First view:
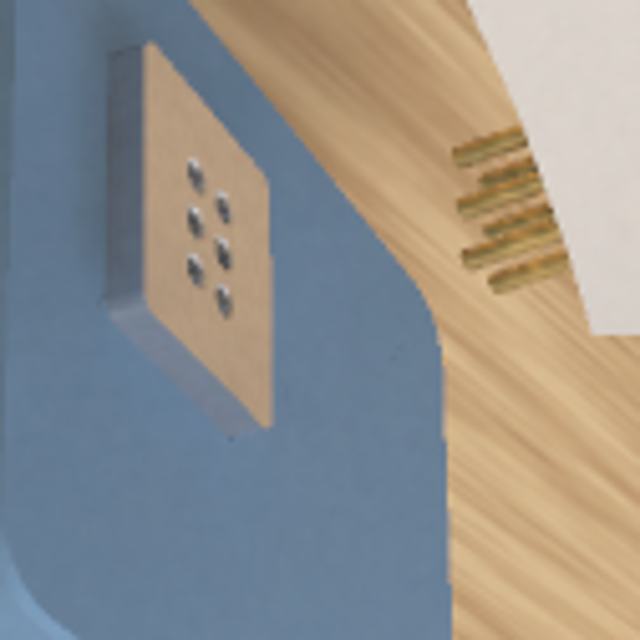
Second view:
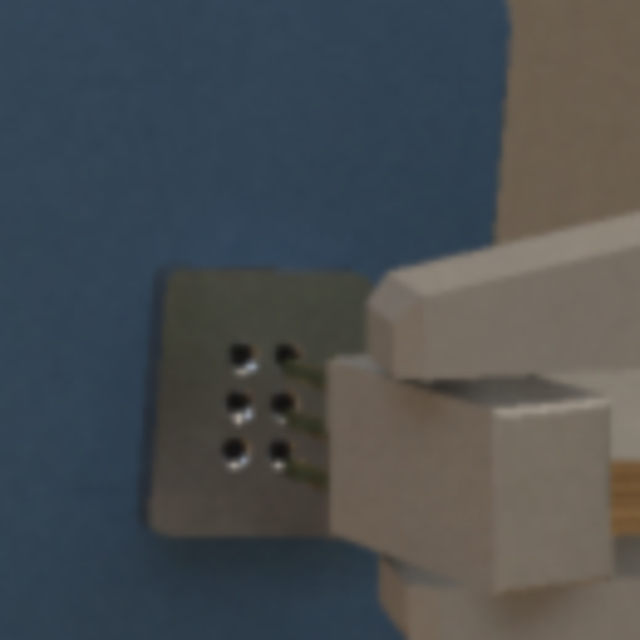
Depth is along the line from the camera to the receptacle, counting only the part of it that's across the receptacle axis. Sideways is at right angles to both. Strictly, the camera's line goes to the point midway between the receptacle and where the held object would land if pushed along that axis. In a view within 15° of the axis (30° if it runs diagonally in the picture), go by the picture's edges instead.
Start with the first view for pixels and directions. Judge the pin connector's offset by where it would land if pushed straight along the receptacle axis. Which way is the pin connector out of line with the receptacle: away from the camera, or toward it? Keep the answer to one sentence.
It is out of line away from the camera.
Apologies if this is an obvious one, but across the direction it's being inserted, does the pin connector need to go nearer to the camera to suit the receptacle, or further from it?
nearer
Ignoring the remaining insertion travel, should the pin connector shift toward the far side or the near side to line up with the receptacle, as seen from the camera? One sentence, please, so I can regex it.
It should shift toward the near side.
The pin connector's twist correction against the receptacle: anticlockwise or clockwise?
The twist correction is clockwise.
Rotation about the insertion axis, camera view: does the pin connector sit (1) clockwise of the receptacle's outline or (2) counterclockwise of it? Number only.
2
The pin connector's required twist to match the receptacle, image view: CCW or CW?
CW
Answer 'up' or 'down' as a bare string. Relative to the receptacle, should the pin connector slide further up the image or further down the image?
up
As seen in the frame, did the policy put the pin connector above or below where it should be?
Below
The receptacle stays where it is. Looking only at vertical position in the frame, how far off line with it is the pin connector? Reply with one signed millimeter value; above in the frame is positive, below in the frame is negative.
-2.4 mm
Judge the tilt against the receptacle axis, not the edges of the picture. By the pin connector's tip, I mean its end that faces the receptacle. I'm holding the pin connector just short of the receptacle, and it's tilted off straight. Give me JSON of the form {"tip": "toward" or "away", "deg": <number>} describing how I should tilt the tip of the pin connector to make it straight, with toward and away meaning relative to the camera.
{"tip": "toward", "deg": 4}
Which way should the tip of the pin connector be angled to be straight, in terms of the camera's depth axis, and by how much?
Toward the camera, 4°
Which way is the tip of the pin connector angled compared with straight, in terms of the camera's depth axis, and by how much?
Away from the camera, 4°
